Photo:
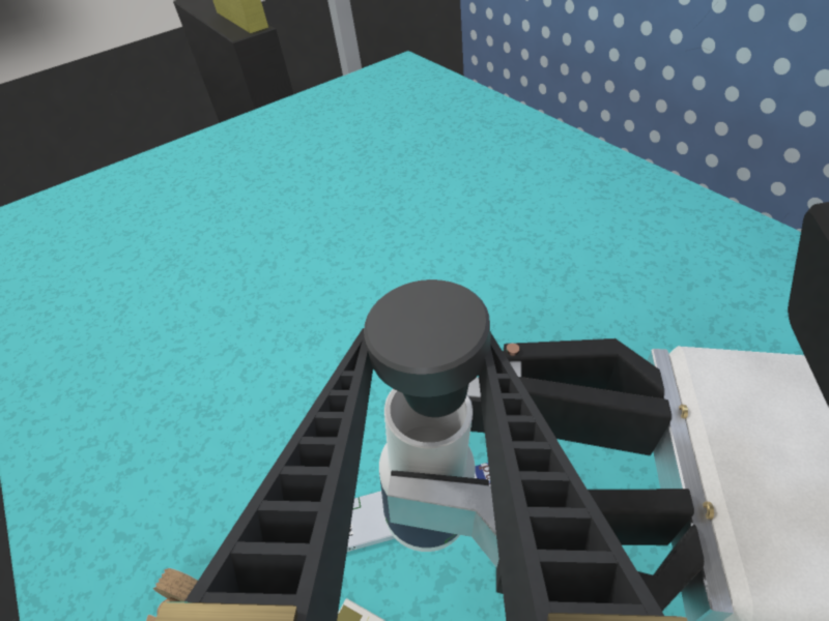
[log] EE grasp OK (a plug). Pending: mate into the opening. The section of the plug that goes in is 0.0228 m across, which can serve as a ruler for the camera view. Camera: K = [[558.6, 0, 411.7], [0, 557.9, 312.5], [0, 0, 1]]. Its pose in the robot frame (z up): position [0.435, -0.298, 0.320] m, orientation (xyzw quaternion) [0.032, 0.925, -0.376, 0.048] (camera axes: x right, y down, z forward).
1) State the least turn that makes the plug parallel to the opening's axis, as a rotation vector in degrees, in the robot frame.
[0, -6, 0]
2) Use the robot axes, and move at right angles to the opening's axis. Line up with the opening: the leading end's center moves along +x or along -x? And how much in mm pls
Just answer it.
+x, 2.0 mm
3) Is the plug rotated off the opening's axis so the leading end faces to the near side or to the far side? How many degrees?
0°
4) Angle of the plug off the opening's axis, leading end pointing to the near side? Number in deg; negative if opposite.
0
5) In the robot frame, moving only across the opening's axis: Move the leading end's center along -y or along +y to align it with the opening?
-y
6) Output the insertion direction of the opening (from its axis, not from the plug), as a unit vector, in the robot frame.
[0.11, -0.02, -0.99]
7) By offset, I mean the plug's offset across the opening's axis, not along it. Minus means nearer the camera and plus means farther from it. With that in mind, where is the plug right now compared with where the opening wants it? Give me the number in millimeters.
-1.4 mm
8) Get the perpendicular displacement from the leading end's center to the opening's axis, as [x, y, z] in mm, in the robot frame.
[2.0, -1.5, 0.3]
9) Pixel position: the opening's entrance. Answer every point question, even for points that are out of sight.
(428, 408)
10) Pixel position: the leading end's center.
(436, 390)
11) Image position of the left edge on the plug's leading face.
(405, 391)
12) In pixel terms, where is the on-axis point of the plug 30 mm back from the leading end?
(425, 321)
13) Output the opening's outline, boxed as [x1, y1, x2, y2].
[390, 377, 466, 442]
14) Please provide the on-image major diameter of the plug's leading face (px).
62 px
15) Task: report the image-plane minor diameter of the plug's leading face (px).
51 px
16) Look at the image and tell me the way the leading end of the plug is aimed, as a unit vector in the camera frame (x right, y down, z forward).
[0.12, 0.68, 0.72]
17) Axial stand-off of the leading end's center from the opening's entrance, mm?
11.5 mm
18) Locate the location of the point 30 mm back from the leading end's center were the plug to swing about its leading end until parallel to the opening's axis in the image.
(439, 321)
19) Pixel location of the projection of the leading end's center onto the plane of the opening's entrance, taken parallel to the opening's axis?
(435, 412)
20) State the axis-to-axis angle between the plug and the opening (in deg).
6°
